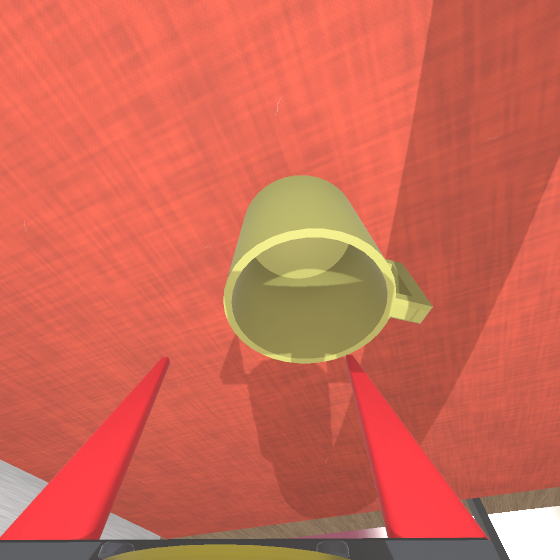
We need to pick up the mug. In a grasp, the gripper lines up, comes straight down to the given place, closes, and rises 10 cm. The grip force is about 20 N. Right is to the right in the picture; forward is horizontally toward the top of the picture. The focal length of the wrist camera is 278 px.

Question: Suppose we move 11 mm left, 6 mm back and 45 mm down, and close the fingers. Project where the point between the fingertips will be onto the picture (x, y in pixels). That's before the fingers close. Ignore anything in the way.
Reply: (241, 295)

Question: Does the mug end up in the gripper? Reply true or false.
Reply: true

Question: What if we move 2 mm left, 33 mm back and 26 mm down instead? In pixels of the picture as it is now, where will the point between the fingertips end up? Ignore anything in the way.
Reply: (258, 362)

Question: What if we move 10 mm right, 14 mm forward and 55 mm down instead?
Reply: (283, 252)

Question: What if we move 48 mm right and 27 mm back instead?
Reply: (374, 401)

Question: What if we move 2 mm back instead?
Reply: (257, 361)

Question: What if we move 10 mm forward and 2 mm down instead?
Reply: (256, 335)

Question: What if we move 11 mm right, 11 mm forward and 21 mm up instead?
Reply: (289, 391)

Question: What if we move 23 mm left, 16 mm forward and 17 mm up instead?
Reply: (169, 368)
